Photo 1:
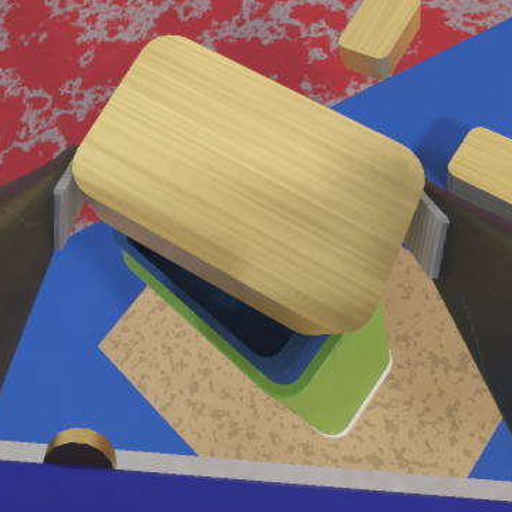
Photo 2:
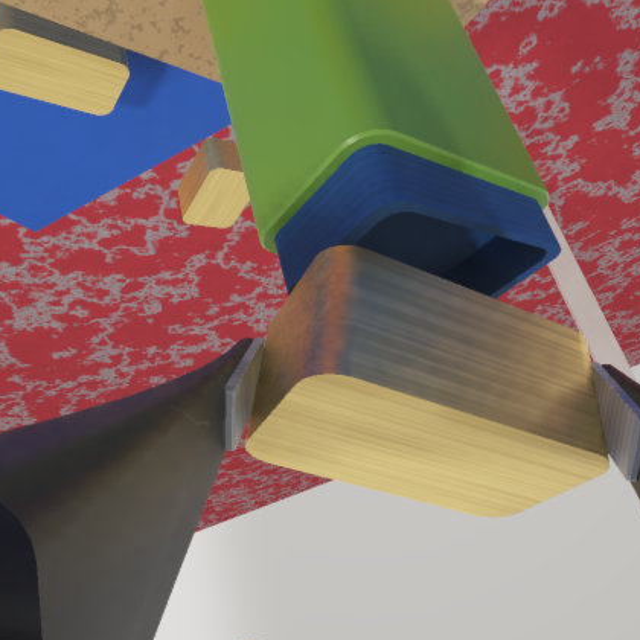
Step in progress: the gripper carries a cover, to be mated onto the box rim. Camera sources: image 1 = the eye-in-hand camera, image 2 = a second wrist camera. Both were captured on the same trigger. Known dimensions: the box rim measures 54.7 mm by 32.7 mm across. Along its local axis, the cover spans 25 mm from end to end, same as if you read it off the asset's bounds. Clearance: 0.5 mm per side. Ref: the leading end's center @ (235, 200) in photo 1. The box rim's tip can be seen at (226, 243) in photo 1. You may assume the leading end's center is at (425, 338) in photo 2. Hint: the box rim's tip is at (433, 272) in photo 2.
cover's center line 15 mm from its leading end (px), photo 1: (242, 184)
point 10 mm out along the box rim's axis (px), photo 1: (214, 228)
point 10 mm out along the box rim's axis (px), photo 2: (450, 315)
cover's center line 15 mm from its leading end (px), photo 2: (424, 405)
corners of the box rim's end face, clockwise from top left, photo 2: (278, 299), (388, 195), (570, 248), (462, 321)
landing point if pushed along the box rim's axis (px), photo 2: (408, 290)
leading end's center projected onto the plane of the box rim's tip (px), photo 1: (246, 220)
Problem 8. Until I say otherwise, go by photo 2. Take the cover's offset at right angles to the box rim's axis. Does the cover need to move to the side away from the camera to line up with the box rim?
No
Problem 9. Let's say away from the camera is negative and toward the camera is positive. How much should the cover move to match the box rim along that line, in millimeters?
+4 mm
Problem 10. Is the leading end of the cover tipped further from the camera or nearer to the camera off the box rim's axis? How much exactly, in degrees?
16° further
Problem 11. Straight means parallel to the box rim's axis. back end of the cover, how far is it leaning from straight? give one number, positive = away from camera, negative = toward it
-16°
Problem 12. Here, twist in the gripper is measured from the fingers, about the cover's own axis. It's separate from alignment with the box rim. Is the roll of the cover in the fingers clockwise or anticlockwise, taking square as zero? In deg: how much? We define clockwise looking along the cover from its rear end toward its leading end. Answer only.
25° clockwise
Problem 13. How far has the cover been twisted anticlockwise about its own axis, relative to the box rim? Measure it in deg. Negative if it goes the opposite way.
12
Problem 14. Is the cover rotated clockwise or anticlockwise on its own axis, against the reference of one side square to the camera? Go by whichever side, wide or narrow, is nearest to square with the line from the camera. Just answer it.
clockwise
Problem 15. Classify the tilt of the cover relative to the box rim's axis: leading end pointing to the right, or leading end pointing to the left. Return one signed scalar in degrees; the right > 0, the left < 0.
16
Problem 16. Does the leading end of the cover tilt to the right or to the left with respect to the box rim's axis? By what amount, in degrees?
16° right
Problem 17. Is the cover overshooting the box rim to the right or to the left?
left
